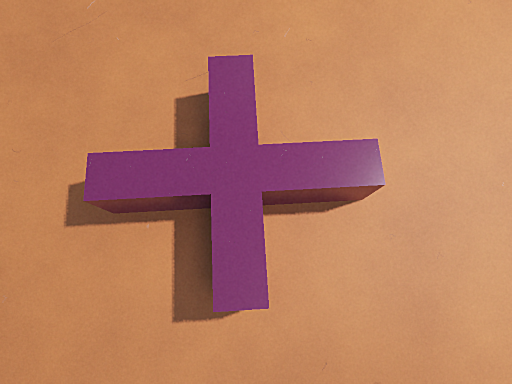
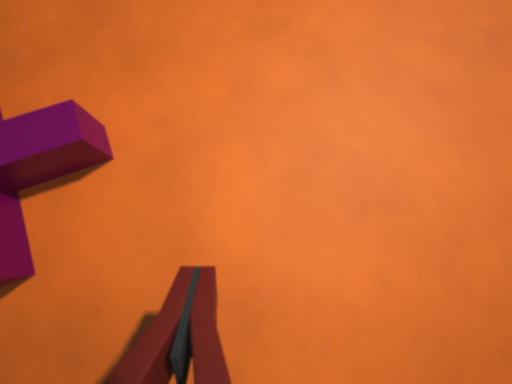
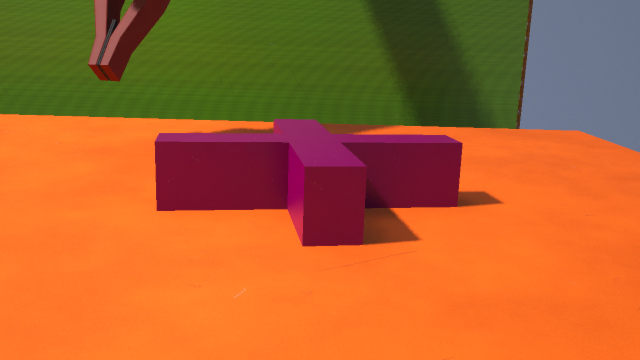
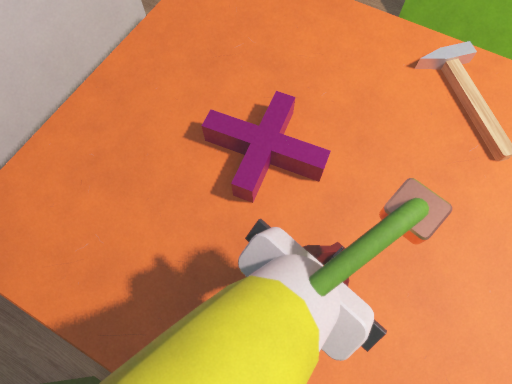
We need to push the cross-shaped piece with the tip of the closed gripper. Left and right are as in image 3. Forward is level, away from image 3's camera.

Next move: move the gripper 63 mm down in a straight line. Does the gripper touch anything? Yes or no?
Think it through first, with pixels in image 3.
Path of the gripper's tip: (104, 72) to (108, 169)
Height above the table: 58 mm to -6 mm
After 53 mm, a finger hits the table at (111, 159).
Answer: Yes
